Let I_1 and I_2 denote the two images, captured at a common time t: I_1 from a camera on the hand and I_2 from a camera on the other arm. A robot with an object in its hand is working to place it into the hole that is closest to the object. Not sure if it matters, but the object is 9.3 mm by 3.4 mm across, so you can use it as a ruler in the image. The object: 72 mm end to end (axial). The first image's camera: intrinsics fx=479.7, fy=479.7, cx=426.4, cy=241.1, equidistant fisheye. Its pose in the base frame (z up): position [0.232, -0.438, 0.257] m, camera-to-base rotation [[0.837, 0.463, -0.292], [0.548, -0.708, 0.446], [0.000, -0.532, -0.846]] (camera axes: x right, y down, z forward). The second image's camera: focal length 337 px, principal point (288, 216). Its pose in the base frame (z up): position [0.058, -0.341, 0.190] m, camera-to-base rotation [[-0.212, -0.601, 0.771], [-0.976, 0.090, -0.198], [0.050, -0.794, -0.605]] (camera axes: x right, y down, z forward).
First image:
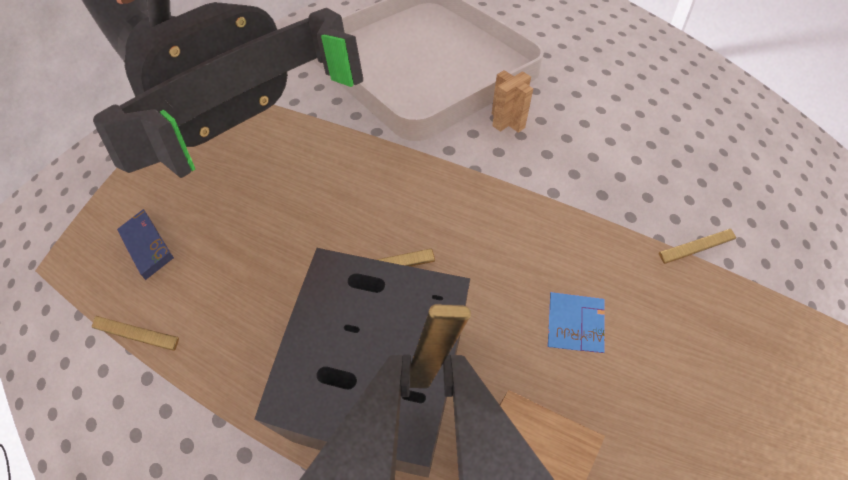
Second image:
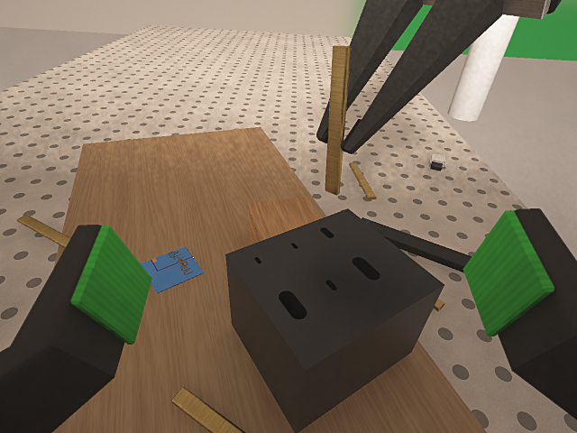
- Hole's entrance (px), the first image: (413, 396)
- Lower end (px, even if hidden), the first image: (417, 383)
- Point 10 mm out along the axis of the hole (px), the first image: (412, 390)
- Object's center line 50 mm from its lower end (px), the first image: (436, 342)
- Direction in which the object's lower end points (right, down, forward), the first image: [-0.12, 0.49, 0.86]
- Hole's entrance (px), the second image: (327, 232)
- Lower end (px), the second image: (332, 192)
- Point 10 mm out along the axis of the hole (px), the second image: (329, 219)
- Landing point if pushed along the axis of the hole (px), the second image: (326, 229)
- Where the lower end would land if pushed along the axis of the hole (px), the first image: (418, 400)
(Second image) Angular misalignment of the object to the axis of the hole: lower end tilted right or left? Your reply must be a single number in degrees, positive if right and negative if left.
+4
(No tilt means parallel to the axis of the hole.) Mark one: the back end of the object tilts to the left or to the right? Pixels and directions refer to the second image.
left
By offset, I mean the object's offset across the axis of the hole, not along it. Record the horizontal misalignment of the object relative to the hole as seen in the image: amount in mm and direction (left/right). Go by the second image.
0.7 mm left
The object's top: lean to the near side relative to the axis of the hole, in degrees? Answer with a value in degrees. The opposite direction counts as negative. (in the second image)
-6
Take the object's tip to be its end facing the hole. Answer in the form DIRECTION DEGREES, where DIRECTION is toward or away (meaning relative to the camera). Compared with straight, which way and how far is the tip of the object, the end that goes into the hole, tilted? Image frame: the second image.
toward 6
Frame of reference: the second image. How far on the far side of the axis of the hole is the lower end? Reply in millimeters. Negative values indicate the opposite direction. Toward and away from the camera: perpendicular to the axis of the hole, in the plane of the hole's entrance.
+2.6
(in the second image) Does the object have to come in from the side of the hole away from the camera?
Yes
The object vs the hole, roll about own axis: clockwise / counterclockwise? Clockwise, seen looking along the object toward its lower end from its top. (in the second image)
Counterclockwise
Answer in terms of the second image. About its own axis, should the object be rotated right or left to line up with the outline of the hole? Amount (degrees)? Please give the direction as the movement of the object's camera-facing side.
Left, 13°
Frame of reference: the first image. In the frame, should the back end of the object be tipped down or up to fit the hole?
up
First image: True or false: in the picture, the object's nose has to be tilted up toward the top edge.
False
